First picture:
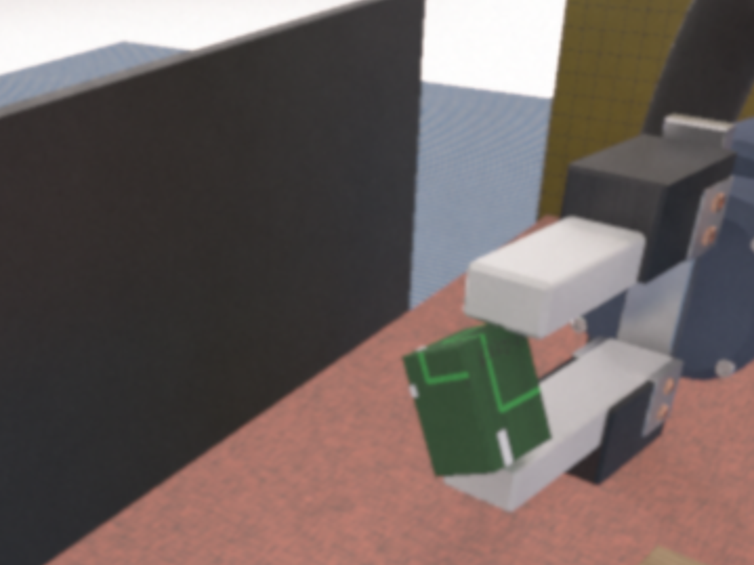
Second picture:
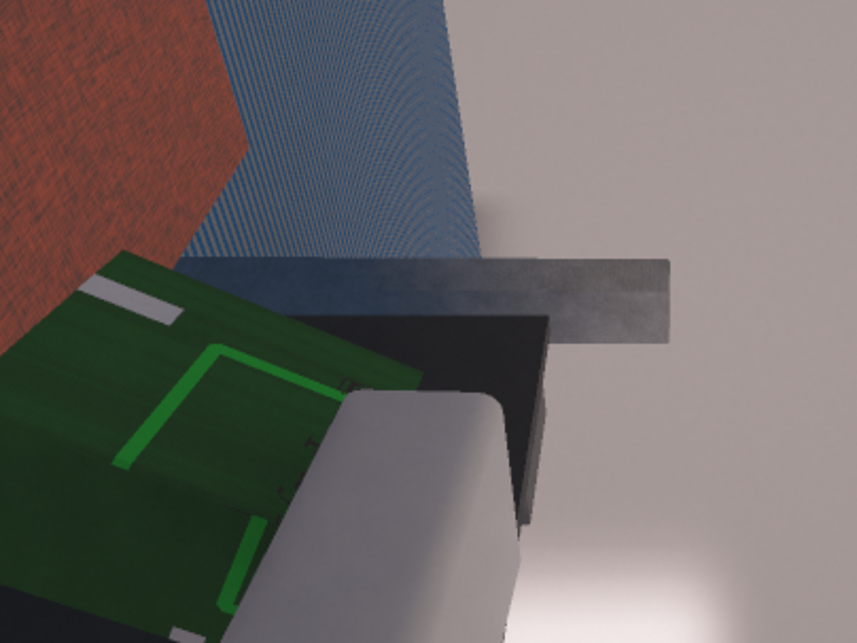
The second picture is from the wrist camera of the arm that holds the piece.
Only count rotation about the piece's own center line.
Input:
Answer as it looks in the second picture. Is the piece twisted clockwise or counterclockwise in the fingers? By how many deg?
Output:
clockwise, 26.4°
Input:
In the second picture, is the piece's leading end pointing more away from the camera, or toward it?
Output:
away
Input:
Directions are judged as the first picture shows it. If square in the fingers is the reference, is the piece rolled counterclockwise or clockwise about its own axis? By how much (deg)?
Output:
counterclockwise, 26.4°
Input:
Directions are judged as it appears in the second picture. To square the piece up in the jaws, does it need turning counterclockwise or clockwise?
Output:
counterclockwise
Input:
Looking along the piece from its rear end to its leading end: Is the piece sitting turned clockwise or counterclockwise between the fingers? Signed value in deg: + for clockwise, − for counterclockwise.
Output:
26.4
